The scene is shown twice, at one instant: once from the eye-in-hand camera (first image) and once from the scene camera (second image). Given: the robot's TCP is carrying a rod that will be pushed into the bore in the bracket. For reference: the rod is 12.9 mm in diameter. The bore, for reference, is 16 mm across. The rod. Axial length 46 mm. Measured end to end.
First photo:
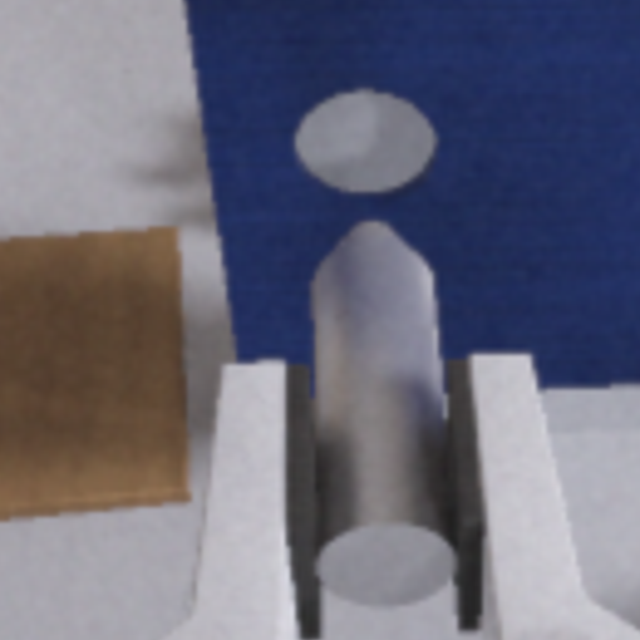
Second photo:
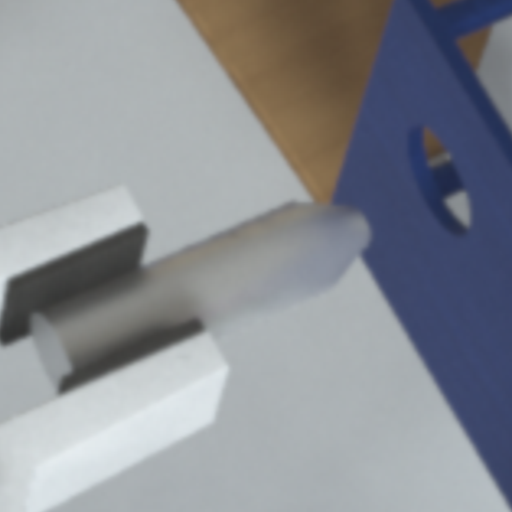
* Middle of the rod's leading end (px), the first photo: (371, 239)
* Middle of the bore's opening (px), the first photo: (366, 151)
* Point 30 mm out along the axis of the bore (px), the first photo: (374, 337)
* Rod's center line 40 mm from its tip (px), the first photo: (384, 519)
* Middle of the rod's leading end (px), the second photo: (360, 224)
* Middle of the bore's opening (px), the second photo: (438, 180)
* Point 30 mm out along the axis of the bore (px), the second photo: (239, 267)
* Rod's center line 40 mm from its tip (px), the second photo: (92, 341)
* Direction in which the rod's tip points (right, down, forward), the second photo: [0.89, -0.35, 0.28]
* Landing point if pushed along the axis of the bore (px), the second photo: (434, 191)
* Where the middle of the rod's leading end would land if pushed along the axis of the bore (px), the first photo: (368, 173)
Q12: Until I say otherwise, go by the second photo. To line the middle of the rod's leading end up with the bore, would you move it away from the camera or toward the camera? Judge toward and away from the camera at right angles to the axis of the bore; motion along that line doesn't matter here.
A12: Toward
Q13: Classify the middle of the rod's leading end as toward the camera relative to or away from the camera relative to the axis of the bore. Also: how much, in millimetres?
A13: Away, 3.0 mm
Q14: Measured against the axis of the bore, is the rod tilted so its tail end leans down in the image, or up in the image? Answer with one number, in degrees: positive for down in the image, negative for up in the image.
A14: 0.0
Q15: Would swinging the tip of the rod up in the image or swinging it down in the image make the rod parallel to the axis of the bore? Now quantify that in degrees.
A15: 0.0 degrees
